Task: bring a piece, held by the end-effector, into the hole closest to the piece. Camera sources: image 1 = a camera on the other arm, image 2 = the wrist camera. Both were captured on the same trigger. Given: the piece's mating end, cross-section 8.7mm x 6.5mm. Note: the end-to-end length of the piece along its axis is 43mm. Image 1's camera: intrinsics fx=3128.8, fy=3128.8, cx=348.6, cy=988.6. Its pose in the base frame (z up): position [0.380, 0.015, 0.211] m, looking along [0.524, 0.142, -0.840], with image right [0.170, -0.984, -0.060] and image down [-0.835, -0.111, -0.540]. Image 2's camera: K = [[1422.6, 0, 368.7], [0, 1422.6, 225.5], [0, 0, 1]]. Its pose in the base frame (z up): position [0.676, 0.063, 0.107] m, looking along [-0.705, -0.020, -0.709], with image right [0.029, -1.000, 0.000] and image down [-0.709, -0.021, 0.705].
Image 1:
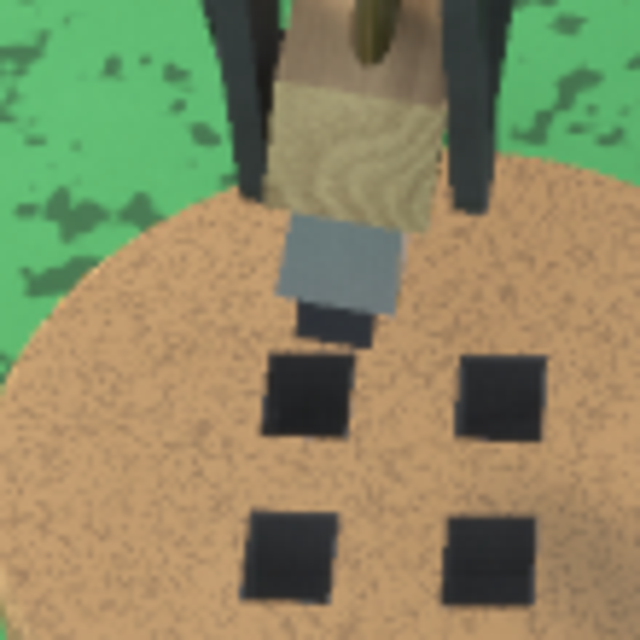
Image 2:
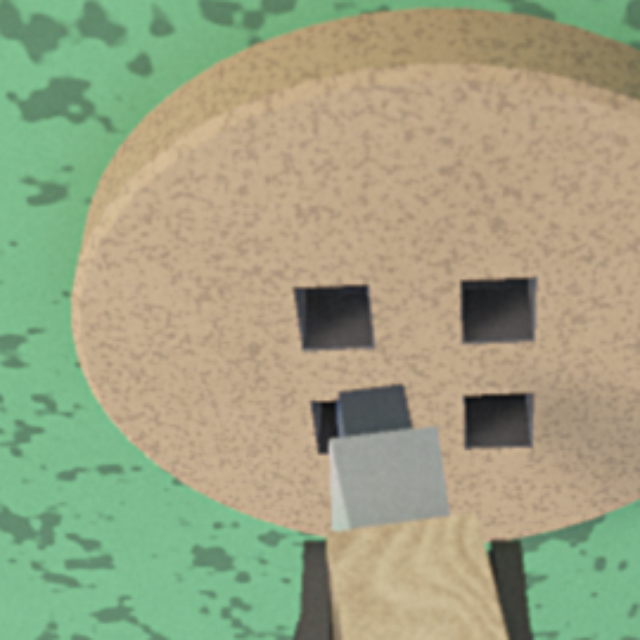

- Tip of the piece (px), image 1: (339, 308)
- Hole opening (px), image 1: (308, 394)
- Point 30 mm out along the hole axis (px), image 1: (281, 129)
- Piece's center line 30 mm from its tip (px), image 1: (374, 31)
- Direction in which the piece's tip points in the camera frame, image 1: [-0.09, 0.51, 0.85]
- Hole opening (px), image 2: (335, 318)
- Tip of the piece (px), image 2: (370, 413)
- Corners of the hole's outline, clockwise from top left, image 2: (294, 288), (367, 285), (373, 347), (303, 350)
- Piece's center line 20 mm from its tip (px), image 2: (405, 593)
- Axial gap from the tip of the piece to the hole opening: 11.6 mm
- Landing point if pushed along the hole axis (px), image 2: (370, 324)
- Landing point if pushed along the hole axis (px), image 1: (347, 404)
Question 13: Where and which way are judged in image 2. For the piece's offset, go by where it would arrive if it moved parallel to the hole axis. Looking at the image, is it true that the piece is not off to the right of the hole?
No
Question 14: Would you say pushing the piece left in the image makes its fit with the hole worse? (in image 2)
No
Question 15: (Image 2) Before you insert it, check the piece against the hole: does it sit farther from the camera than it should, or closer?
Farther
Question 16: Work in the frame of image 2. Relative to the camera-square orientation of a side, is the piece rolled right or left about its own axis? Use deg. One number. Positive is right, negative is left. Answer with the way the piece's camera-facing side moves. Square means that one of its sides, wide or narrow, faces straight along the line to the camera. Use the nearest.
7
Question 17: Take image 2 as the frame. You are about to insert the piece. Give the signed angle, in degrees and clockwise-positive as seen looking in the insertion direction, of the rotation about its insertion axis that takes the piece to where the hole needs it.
-4°
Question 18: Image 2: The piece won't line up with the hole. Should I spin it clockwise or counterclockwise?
Spin it 4° counterclockwise.
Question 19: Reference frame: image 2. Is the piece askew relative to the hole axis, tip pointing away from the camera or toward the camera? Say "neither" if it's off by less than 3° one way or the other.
neither
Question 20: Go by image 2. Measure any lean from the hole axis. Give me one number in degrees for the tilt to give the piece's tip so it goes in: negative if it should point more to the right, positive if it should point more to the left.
-9°
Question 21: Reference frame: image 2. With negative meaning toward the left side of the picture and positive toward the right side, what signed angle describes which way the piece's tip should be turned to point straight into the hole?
+9°
